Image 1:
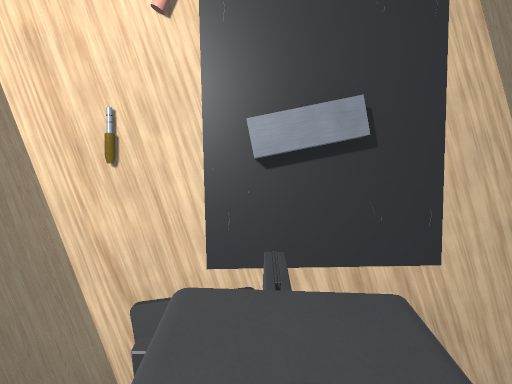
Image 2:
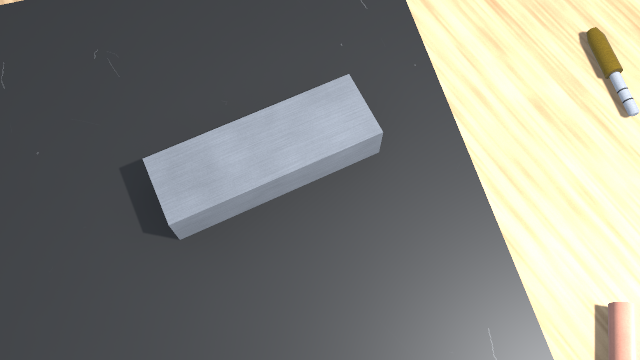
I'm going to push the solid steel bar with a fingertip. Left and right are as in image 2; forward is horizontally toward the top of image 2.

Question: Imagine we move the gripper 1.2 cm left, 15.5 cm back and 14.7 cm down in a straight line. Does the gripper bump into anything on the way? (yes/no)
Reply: no
